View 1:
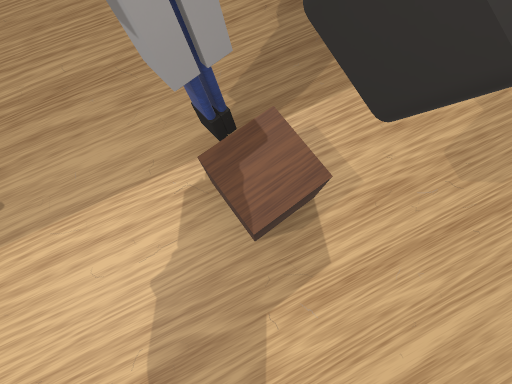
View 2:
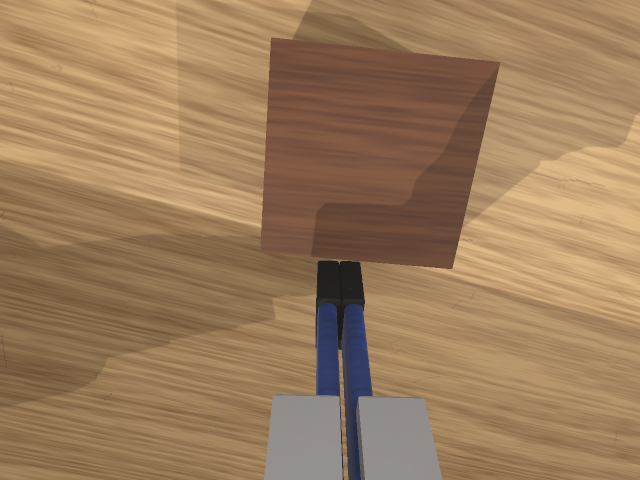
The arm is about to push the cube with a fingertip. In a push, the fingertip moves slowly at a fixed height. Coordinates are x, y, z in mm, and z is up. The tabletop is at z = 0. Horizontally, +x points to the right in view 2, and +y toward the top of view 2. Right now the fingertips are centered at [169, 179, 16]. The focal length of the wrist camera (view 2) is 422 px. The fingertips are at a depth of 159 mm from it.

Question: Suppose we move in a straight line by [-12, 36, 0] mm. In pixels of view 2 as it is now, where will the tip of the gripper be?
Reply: [303, 193]

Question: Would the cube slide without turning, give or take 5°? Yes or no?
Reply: No

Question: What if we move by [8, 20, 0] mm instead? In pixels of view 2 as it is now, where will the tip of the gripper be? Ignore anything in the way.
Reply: [361, 235]
